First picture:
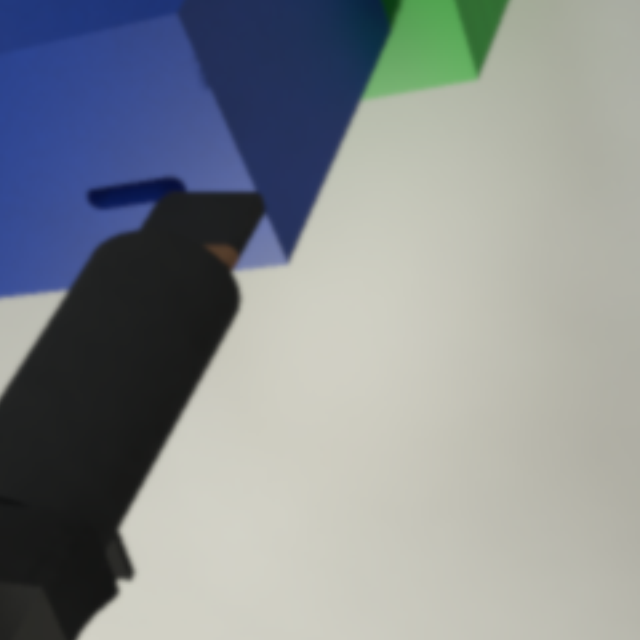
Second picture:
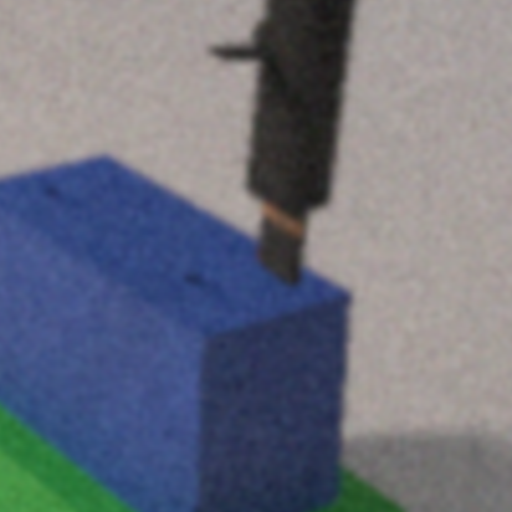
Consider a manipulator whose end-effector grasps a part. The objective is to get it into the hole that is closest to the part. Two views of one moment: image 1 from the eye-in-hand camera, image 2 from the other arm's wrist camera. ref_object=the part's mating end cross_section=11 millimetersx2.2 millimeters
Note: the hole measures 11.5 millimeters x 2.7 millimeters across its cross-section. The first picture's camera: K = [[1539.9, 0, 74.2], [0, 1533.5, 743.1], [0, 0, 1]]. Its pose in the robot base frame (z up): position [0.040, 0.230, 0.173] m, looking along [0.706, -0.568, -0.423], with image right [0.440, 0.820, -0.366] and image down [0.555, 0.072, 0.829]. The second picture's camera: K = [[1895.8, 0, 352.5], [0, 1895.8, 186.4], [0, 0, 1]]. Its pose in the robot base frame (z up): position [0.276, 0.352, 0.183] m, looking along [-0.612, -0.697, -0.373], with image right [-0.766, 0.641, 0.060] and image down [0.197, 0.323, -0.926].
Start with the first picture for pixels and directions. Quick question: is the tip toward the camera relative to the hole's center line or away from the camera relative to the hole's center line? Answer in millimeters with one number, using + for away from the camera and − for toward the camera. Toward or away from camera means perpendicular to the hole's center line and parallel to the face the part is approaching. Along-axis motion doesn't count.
-11
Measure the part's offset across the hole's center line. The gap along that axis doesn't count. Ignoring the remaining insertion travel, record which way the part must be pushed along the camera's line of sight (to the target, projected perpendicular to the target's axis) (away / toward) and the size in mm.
Away, 11 mm
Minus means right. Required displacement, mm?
7 mm
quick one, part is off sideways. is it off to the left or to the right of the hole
to the right
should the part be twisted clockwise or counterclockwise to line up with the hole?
counterclockwise
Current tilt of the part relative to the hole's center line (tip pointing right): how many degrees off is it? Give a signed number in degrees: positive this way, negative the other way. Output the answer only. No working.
4
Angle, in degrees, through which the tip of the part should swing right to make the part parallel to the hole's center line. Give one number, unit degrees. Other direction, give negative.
-4
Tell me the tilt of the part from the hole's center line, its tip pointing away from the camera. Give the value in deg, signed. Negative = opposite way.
3
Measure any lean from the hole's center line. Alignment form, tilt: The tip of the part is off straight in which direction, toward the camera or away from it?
The tip is off straight by 3° away from the camera.
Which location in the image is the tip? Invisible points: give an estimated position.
(214, 200)
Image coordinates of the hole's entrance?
(135, 193)
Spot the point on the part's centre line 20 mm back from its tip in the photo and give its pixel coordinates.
(129, 342)
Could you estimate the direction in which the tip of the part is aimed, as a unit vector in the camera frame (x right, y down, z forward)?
[0.40, -0.78, 0.48]
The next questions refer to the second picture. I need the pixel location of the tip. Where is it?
(277, 274)
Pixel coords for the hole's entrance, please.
(210, 288)
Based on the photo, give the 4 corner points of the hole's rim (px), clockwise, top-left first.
(181, 276), (196, 272), (240, 299), (226, 304)
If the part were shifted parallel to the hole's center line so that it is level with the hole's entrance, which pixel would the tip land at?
(275, 314)
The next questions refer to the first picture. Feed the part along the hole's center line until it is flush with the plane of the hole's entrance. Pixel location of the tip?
(237, 153)
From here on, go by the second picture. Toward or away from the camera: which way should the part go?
Away from the camera
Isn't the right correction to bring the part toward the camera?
No
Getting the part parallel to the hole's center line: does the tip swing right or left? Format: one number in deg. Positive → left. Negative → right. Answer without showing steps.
-4
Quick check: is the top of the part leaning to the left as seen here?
No.
